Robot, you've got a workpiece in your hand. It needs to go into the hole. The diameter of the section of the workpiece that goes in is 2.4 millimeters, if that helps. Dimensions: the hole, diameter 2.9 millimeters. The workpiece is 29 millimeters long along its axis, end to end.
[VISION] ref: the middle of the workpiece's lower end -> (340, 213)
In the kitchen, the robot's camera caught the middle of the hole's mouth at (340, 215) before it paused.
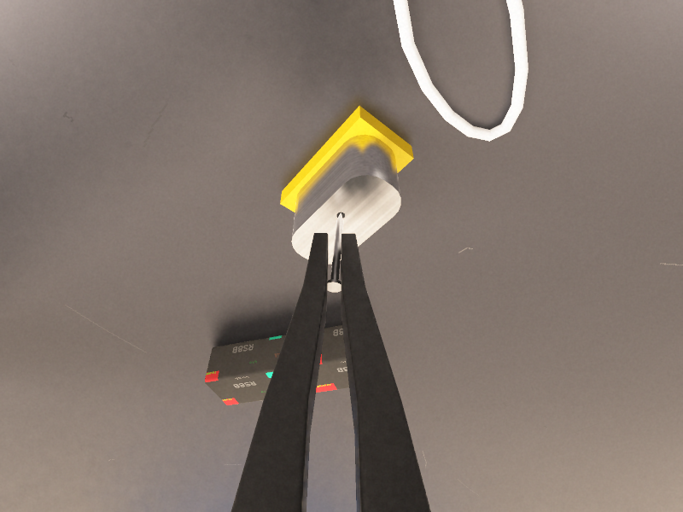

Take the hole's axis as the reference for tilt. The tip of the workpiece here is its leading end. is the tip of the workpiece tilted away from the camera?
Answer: no
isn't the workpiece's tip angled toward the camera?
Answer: yes
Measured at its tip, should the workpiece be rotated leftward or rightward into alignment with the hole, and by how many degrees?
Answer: Leftward, 4°
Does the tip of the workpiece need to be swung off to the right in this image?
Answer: No.
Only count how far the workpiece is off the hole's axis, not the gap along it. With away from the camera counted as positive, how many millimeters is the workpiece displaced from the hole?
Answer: -2.7 mm
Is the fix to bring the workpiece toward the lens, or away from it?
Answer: Away from the lens, 2.7 mm.
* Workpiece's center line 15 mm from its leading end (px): (337, 248)
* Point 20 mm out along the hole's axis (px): (340, 258)
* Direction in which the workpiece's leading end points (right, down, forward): [0.07, -0.79, 0.62]
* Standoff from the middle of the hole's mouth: 2.1 mm
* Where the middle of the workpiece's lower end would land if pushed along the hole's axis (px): (340, 209)
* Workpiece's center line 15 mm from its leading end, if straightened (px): (340, 245)
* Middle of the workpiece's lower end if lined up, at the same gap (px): (340, 219)
